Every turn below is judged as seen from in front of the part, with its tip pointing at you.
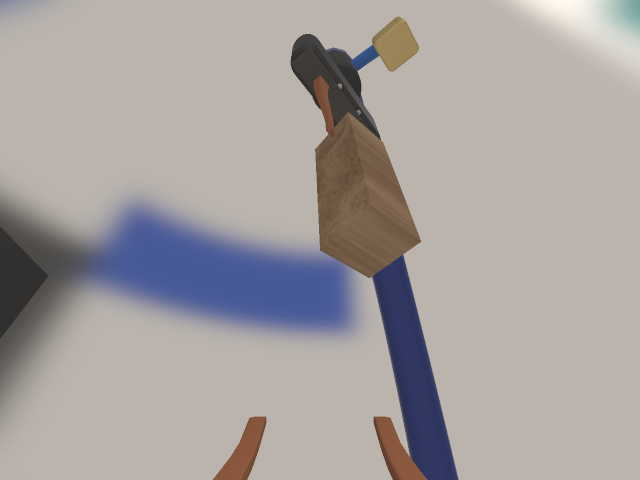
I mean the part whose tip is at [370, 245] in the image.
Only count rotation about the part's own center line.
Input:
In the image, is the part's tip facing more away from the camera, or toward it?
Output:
toward
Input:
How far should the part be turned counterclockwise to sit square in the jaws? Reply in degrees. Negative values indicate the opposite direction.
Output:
-11
